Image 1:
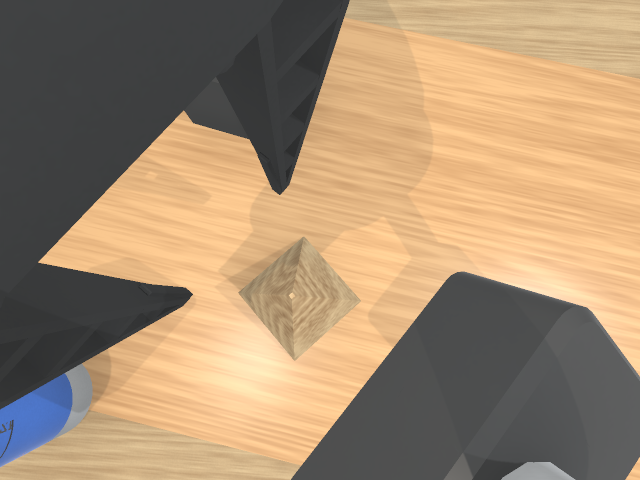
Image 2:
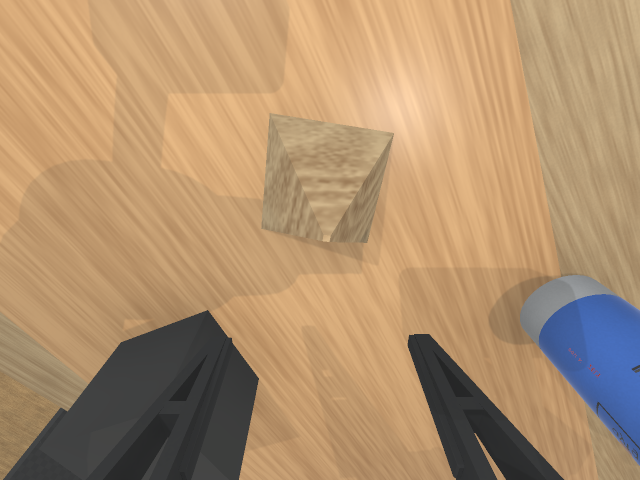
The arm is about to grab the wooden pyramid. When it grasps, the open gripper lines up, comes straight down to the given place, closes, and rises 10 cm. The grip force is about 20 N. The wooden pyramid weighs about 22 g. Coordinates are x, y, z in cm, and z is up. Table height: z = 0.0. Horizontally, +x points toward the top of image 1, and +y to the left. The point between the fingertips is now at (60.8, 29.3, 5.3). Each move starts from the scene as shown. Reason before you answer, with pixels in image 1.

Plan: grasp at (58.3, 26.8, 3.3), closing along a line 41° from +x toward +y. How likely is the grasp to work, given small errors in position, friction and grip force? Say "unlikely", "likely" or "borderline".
Open fingertips: (263, 259) and (337, 348)
Their height above the table: 3.3 cm
Way in: clear.
The fingers overlap it by 1.7 cm from their tips.
Width at the pads: 1.6 cm
Once gripped, the pads press on it about 25° from head-on.
Weight: about 22 g
Center of mass: (297, 296), 0.1 cm horizontally from the middle of where it's gripped
The pads can hold that.
Answer: likely

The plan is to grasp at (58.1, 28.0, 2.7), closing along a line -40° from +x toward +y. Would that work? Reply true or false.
Open fingertips: (237, 353) and (310, 265)
Their height above the table: 2.7 cm
Way in: clear.
The fingers overlap it by 2.0 cm from their tips.
Width at the pads: 2.2 cm
Once gripped, the pads press on it about 25° from head-on.
Weight: about 22 g
Center of mass: (297, 296), 0.4 cm horizontally from the middle of where it's gripped
The pads can hold that.
Answer: true
